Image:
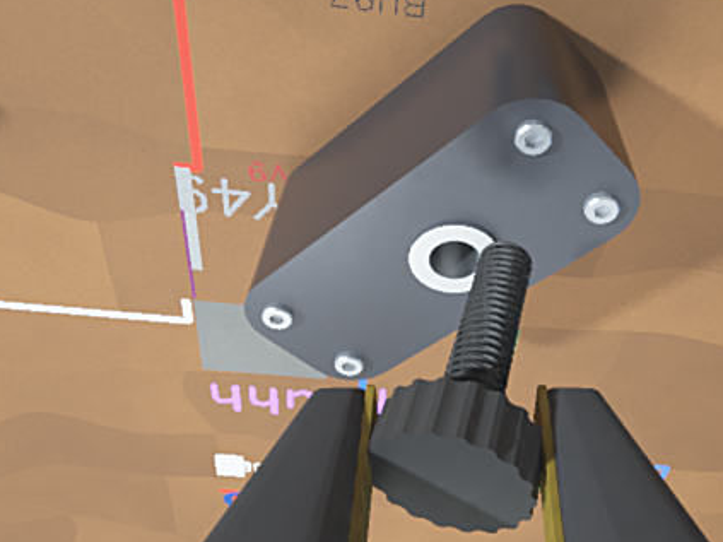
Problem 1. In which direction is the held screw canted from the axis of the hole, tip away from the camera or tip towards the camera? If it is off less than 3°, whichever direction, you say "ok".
ok
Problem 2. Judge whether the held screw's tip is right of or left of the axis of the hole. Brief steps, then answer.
Tip at (506, 259), hole at (454, 260)
Gap along the axis ≈ 8.9 mm
Pushed straight in, it lands at (502, 208)
Its miss has a component of 49.3 px right
Scale that way ≈ 8.0 px/mm
Offset = 49.3 / 8.0 = 6.2 mm
So: right
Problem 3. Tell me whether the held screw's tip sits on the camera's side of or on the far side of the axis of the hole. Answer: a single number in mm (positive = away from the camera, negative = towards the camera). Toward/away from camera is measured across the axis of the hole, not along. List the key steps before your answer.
Tip at (506, 259), hole at (454, 260)
Gap along the axis ≈ 8.9 mm
Pushed straight in, it lands at (502, 208)
Its miss has a component of 49.7 px towards the camera
Scale that way ≈ 6.03 px/mm
Offset = 49.7 / 6.03 = 8.2 mm
So: -8.2
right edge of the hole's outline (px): (481, 259)
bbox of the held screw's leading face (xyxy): [481, 240, 532, 278]
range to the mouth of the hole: 8.9 cm
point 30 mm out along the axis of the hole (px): (453, 481)
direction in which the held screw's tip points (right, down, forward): [0.23, -0.59, 0.77]
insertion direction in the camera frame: [0.00, -0.60, 0.80]
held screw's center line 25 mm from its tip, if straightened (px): (524, 471)
